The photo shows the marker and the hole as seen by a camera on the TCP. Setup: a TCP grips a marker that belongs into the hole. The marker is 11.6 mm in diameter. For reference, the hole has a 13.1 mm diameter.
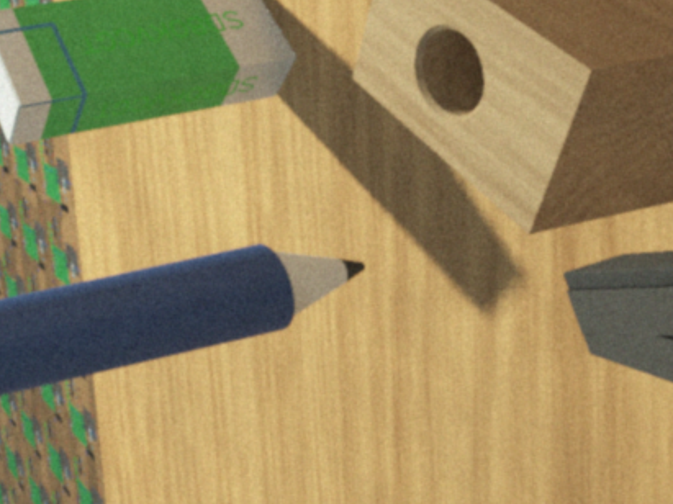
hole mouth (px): [447, 73]
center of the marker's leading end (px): [362, 266]
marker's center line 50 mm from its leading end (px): [15, 343]
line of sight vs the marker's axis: 58°
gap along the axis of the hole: 24.7 mm
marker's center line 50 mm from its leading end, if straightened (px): [15, 343]
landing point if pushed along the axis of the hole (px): [516, 231]
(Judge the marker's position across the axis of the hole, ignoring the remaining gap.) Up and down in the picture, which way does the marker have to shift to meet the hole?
Up
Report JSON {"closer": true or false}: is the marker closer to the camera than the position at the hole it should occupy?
{"closer": true}
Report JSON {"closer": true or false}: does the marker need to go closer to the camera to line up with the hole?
{"closer": false}
